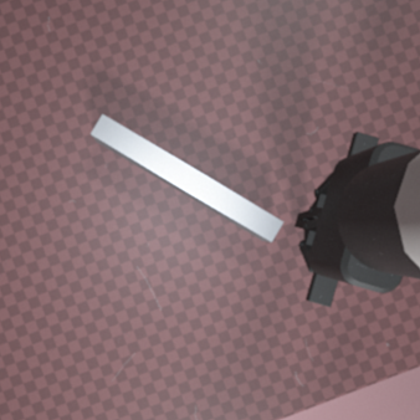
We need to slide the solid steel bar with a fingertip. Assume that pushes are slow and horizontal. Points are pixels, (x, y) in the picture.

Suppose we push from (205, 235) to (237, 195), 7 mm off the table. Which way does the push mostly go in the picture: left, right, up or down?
up

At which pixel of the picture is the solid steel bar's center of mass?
(185, 180)

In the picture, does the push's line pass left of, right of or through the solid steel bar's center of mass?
Right of it

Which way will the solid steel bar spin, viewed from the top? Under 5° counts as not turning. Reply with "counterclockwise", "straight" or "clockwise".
counterclockwise
